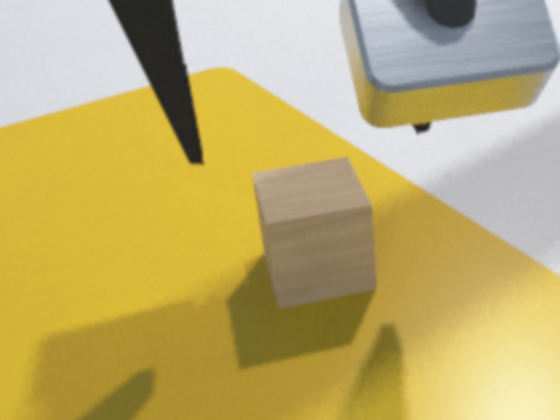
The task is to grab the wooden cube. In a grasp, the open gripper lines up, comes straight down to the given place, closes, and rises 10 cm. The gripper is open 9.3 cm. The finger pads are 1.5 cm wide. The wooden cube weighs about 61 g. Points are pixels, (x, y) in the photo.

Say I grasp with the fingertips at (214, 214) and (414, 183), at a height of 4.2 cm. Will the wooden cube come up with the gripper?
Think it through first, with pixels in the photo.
Way in: clear.
The fingers overlap it by 0.5 cm from their tips.
Width at the pads: 4.6 cm
Once gripped, the pads press on it head-on.
Weight: about 61 g
Center of mass: (314, 230), 0.2 cm horizontally from the middle of where it's gripped
The pads can hold that.
Answer: Yes
